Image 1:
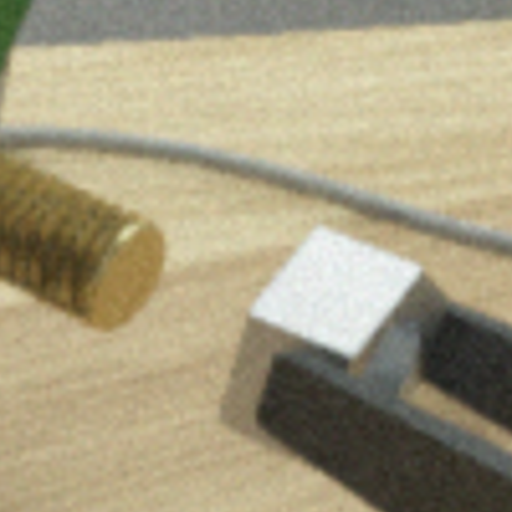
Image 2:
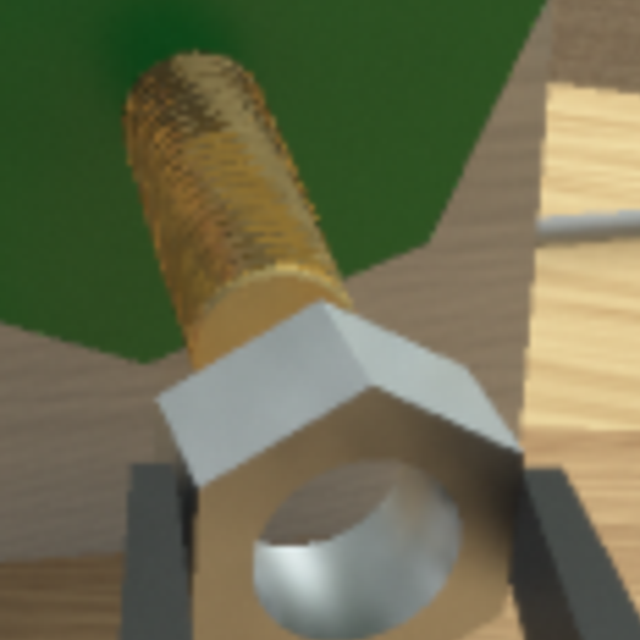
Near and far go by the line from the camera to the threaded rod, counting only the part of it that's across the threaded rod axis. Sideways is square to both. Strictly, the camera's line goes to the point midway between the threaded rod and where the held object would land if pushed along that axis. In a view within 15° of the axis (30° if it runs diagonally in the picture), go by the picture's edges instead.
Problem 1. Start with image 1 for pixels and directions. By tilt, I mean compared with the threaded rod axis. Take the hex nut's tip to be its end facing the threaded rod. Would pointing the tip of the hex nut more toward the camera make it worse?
Yes
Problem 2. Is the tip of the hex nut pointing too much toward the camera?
Yes
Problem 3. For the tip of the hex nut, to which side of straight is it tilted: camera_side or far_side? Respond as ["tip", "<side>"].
["tip", "camera_side"]
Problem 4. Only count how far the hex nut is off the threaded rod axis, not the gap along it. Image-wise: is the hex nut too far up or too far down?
Too far up
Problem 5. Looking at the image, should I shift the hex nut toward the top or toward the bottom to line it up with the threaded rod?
Shift it toward the bottom of the image.
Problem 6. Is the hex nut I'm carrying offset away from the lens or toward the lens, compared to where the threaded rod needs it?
It's offset toward the lens.
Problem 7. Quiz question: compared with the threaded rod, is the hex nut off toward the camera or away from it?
Toward it
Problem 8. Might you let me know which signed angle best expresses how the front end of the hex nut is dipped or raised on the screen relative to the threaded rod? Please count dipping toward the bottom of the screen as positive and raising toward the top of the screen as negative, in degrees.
+3°
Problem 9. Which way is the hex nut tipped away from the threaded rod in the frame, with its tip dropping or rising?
dropping
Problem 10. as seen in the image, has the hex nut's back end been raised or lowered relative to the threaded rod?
it's been raised.
